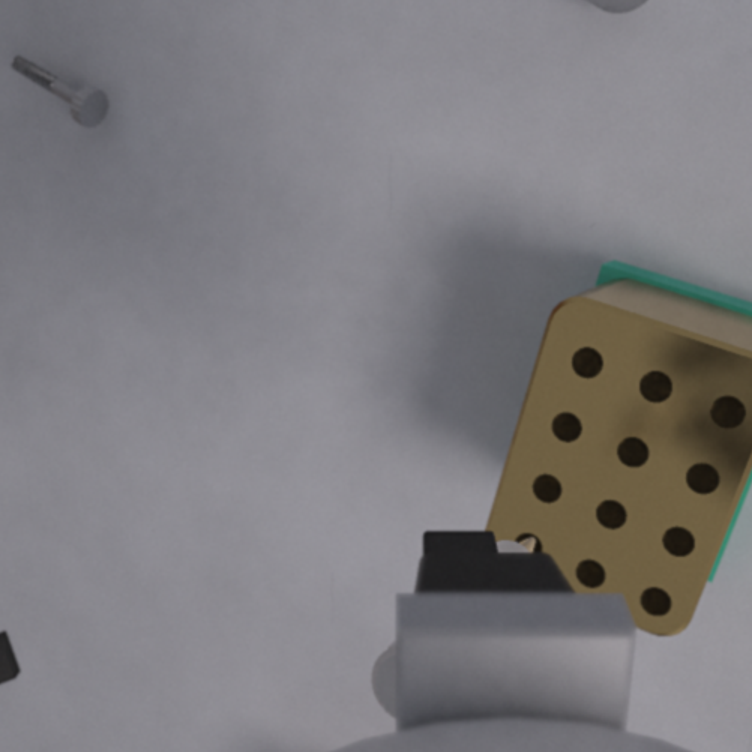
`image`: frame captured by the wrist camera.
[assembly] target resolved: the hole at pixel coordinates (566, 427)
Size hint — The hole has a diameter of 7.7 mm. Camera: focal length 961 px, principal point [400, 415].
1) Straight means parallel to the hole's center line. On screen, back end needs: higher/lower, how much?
Lower, 7°
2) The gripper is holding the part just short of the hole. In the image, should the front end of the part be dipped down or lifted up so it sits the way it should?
up
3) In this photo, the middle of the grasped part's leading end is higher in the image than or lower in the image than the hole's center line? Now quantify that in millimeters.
Lower, 16.2 mm
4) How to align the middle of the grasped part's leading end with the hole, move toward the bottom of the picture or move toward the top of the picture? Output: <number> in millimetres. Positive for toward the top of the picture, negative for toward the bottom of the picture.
16.2
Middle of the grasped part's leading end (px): [532, 540]
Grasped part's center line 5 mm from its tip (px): [527, 546]
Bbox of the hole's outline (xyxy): [551, 411, 582, 442]
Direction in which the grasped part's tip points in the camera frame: [0.33, -0.12, 0.94]
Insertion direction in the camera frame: [0.43, -0.22, 0.88]
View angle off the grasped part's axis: 18 degrees
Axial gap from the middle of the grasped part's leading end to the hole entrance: 35.9 mm
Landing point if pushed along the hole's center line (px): [576, 491]
